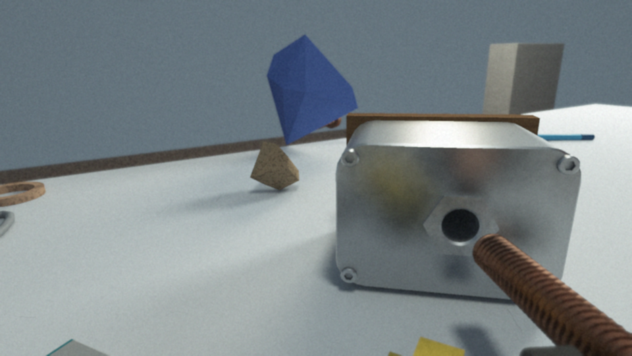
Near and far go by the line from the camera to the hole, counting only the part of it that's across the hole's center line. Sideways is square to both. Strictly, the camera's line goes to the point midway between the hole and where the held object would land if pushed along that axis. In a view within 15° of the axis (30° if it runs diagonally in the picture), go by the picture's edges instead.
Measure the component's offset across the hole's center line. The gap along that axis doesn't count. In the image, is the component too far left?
No
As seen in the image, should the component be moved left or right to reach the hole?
Left
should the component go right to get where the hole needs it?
no
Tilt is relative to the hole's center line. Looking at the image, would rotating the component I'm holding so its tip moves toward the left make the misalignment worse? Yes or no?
Yes
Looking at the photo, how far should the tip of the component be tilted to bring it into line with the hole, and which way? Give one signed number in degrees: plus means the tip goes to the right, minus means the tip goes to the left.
13°
